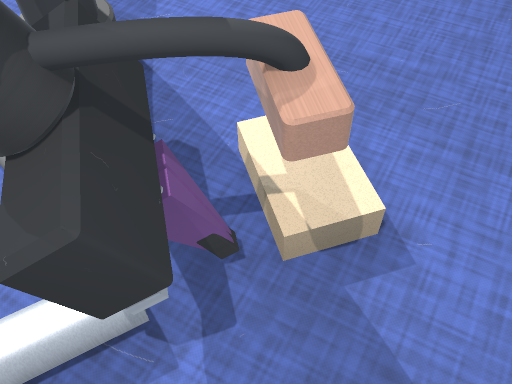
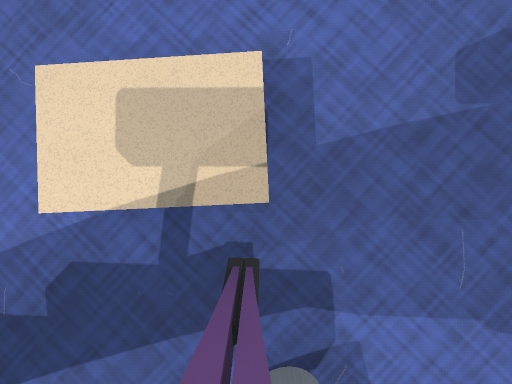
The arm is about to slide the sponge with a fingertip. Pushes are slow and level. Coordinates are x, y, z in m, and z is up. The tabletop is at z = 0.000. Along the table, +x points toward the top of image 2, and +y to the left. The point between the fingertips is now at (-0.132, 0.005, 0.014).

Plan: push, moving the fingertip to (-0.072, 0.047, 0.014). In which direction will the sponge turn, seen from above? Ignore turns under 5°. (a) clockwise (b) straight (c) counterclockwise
b

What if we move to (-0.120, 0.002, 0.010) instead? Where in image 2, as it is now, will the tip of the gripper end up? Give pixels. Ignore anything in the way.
(249, 241)
